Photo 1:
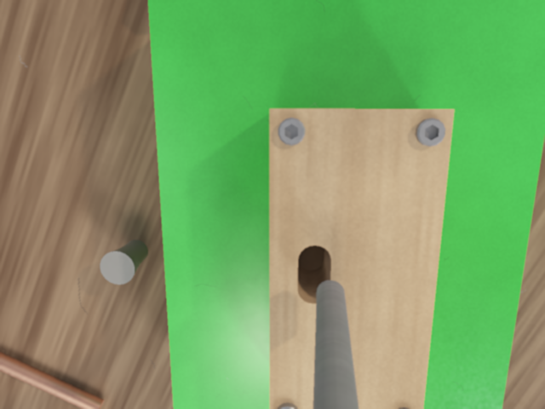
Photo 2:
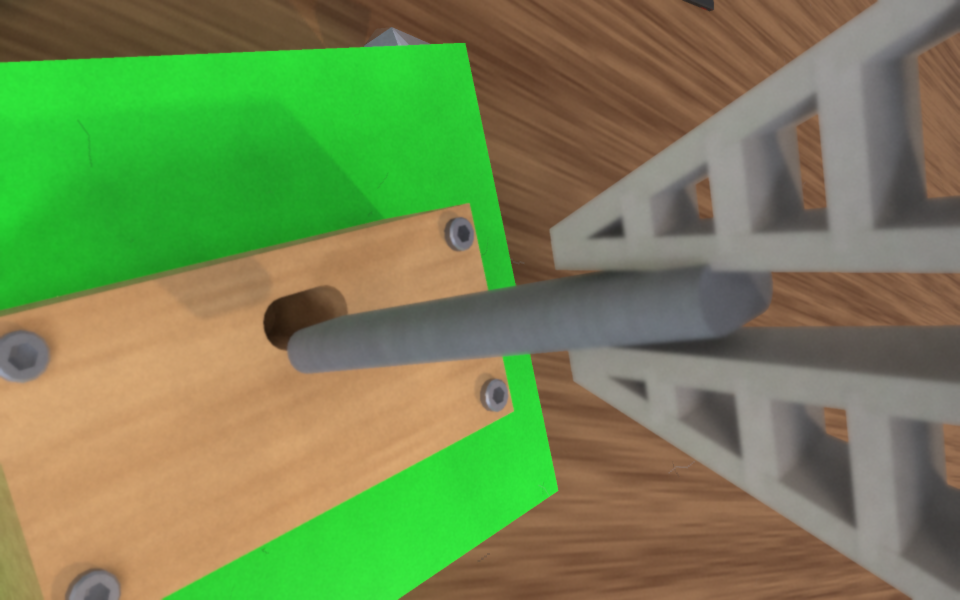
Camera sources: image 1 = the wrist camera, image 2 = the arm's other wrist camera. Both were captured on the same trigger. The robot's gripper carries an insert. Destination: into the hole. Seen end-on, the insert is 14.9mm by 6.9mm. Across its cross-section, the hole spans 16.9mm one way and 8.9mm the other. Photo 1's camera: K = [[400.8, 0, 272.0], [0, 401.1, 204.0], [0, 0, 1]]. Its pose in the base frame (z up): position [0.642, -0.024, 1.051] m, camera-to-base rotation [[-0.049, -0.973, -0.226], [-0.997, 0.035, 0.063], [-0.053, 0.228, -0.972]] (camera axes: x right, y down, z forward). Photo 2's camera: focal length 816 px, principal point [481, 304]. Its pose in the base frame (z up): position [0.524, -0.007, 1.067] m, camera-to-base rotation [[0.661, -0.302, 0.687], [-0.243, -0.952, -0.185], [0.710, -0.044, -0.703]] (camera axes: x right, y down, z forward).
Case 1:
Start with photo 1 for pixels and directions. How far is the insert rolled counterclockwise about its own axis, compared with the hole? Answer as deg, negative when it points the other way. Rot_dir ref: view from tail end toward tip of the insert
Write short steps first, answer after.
Across its tip, its midline runs from [316, 307] to [344, 308]
Matched to the hole, that would run from [316, 307] to [344, 308]
So it's rolled about 0°
So: 0

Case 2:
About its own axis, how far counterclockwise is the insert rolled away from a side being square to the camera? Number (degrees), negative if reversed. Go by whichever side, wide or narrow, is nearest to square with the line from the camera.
-4

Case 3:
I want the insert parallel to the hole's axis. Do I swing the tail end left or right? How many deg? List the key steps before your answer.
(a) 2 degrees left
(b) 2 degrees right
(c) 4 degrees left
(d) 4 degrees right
Tip at [330, 308]
30 mm back along its center line: [333, 389]
If it were straight, that would be at [344, 390]
The difference has a component of 11.3 px left
At about 5.75 px/mm, that's 11.3 / 5.75 = 2.0 mm
Its tail end leans asin(2.0 / 30) = 4° that way, so its tip points right
So: d

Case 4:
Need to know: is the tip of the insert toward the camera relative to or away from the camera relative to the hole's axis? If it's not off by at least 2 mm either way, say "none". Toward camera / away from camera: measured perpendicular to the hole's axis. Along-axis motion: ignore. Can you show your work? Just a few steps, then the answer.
Photo 1: tip at [330, 308], hole at [314, 275]
Photo 2: tip at [328, 343], hole at [307, 317]
Let g be the gap along the axis, d the offset away from photo 1's camera, and s the offset to the right in photo 1
s ≈ 2.8 mm
In photo 1 it looks 8.4 mm out along the axis: 0.4 g + 0.92 d - 0.03 s = 8.4
In photo 2 it looks 2.9 mm out along the axis: 0.55 g - 0.77 d + 0.31 s = 2.9
Solving: g = 10.3 mm, d = 4.7 mm
So: away

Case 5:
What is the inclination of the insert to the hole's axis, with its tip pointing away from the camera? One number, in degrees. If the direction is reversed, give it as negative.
1

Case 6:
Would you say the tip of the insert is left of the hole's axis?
no

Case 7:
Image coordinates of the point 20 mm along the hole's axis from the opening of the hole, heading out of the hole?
[318, 311]

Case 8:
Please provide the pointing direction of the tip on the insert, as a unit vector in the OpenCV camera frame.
[0.12, -0.23, 0.97]

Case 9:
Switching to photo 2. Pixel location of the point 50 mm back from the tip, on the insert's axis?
[576, 310]

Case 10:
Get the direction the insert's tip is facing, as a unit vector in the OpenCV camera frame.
[-0.70, 0.11, 0.71]

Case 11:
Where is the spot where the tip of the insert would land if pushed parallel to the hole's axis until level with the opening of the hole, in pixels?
[291, 344]

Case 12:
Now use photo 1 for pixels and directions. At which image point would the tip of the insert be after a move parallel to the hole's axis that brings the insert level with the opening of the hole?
[326, 289]

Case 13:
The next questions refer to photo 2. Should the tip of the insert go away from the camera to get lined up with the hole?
yes
